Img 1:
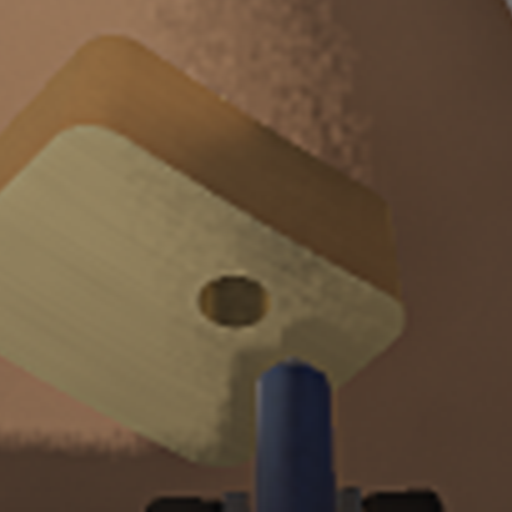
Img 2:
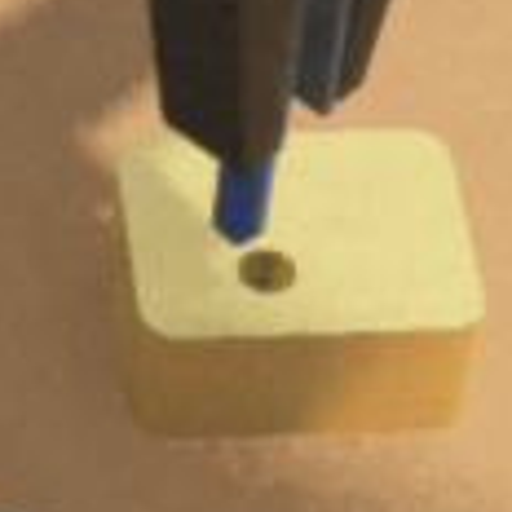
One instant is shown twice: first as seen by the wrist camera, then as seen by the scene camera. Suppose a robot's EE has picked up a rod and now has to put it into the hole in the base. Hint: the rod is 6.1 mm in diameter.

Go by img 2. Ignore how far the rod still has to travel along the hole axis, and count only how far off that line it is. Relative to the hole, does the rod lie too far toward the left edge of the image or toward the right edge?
It lies too far toward the left edge.
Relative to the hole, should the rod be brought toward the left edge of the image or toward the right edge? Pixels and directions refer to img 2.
It should be brought toward the right edge.
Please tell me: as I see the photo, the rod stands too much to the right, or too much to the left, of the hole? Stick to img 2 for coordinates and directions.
Too much to the left
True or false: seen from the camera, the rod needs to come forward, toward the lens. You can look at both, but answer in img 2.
False
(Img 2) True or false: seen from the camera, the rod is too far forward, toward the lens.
True
